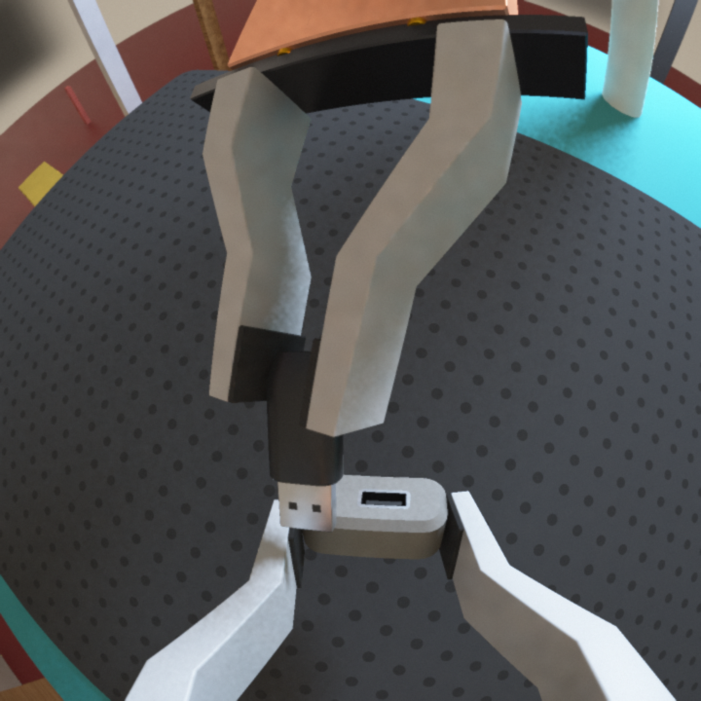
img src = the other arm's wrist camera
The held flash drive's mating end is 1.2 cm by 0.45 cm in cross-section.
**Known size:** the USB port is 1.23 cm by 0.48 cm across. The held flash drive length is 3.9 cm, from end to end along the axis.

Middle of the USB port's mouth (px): (384, 498)
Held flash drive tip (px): (308, 525)
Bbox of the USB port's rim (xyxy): [360, 491, 406, 506]
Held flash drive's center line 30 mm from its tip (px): (304, 394)
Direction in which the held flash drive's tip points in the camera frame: [0.00, 1.00, 0.03]
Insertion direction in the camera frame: [0.04, 0.89, 0.46]
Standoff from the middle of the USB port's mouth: 11.0 mm
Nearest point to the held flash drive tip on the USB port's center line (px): (384, 471)
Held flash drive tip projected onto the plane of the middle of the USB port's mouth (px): (313, 551)
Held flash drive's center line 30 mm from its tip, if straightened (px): (290, 422)
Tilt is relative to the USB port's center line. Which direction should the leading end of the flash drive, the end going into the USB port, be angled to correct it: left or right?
right
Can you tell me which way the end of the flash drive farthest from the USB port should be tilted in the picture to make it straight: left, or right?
Left
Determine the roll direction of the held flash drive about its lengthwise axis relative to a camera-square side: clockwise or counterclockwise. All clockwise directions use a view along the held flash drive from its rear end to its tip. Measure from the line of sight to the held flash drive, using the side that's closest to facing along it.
Clockwise
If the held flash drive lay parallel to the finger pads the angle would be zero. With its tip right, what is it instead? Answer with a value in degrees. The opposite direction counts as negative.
8
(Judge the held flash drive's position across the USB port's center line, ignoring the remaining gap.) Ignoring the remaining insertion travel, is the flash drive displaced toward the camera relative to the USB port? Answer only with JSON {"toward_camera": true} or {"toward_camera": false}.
{"toward_camera": true}
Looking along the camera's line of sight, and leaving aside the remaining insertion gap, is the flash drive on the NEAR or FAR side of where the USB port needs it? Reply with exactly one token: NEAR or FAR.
NEAR
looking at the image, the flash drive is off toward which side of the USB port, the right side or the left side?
the left side
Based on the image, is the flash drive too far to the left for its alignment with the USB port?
Yes
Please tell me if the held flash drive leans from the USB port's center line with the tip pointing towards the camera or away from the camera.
Towards
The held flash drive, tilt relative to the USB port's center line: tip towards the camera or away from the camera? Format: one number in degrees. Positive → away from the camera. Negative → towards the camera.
-25
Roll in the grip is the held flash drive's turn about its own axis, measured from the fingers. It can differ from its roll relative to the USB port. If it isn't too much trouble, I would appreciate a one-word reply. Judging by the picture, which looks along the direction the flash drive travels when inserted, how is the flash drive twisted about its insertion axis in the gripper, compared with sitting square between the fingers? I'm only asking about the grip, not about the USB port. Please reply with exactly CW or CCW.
CCW
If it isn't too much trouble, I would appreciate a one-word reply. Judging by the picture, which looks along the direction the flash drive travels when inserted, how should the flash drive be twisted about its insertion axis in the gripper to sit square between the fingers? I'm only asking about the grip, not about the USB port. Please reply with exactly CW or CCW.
CW
